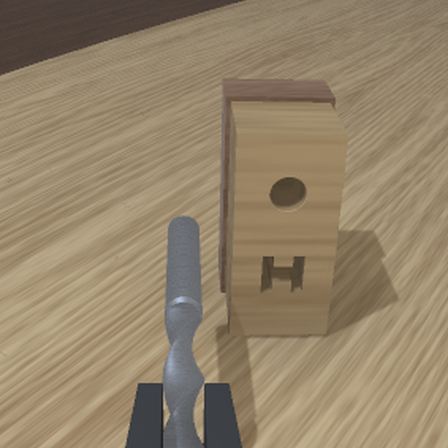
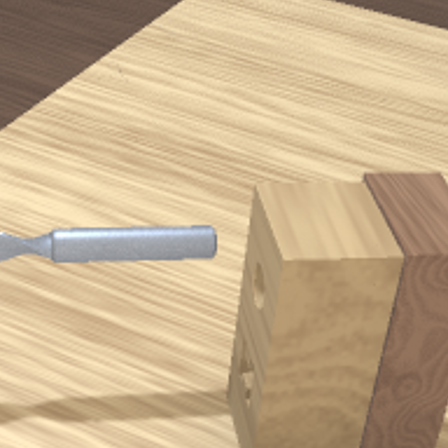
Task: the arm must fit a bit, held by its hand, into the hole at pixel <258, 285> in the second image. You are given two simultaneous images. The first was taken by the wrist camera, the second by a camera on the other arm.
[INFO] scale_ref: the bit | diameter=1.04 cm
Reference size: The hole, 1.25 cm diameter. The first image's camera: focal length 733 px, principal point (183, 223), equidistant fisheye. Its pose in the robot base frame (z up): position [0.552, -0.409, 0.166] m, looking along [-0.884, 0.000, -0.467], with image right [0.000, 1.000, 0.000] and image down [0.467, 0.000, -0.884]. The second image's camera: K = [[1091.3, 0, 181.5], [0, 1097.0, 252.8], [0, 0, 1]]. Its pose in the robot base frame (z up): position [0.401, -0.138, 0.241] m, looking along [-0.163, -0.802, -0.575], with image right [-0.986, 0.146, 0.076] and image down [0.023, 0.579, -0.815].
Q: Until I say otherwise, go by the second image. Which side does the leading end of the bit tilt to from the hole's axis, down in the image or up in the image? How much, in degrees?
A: 0°
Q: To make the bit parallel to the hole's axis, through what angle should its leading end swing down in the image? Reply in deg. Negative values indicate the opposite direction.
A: 0
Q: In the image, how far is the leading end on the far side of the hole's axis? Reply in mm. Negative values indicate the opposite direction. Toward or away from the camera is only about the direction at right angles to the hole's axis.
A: 34
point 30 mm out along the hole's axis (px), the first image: (301, 237)
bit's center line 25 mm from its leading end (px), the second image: (134, 243)
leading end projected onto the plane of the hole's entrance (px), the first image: (183, 220)
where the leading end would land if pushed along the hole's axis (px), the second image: (232, 241)
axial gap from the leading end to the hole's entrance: 6 mm
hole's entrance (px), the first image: (288, 194)
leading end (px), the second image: (214, 242)
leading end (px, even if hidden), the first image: (183, 228)
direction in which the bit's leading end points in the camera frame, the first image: [0.00, -0.47, 0.88]
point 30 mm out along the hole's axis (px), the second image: (152, 288)
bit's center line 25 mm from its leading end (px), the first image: (183, 266)
